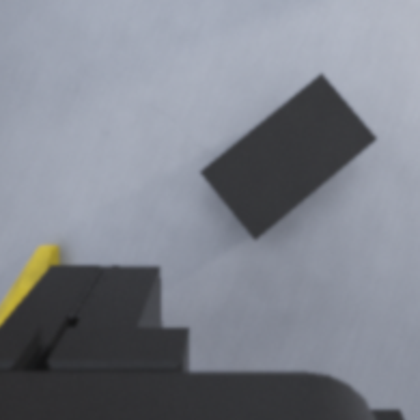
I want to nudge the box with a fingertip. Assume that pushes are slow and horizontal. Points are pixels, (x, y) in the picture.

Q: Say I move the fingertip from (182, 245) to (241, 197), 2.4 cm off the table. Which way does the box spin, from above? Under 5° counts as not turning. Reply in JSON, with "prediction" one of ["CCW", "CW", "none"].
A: {"prediction": "none"}
